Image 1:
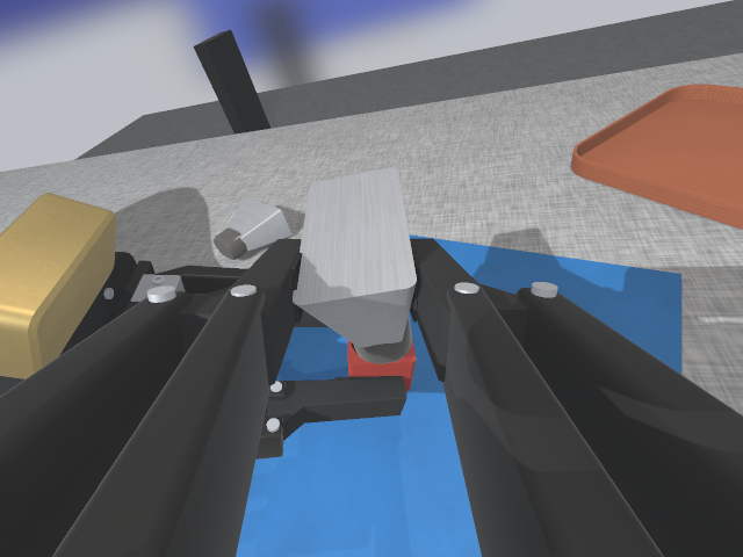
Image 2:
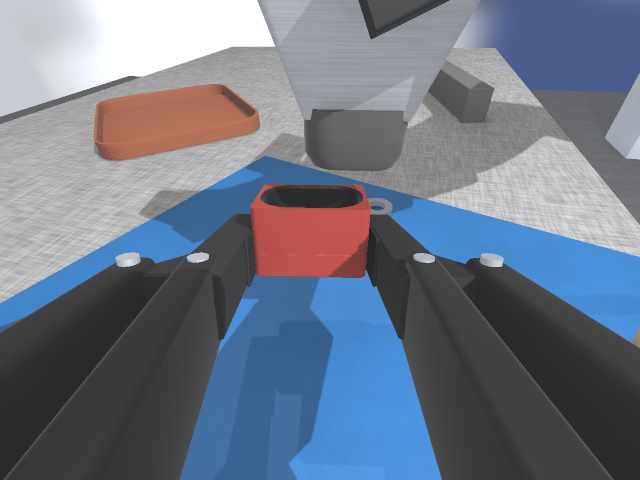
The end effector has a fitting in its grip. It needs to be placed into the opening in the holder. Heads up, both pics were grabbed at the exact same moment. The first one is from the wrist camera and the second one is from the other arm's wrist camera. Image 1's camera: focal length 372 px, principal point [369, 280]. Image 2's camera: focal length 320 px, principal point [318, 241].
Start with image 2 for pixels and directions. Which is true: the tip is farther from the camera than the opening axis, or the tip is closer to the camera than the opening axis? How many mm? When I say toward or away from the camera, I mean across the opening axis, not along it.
Farther, 1 mm
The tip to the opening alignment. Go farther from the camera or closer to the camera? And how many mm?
Closer, 1 mm
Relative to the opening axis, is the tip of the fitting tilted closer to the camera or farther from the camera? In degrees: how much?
Farther, 12.2 degrees
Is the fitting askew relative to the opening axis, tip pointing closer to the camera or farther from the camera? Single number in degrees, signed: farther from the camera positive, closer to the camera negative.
12.2
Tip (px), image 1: [384, 334]
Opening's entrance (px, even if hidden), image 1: [379, 328]
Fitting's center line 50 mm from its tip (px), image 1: [356, 236]
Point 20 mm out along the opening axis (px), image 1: [380, 297]
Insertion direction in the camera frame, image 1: [-0.02, 0.72, 0.70]
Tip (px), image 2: [352, 157]
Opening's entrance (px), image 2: [312, 195]
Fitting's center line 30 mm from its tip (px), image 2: [360, 50]
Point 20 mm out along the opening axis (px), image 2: [311, 133]
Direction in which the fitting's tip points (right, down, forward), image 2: [0.00, 0.79, 0.61]
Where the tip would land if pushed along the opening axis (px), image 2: [350, 195]
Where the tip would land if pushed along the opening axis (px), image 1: [382, 352]
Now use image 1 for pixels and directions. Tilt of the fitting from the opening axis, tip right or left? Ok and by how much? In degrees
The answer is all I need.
Right, 12.1 degrees
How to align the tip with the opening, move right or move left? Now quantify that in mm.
Left, 2 mm
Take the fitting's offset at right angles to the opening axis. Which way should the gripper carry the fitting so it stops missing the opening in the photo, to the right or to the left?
It should carry it to the left.
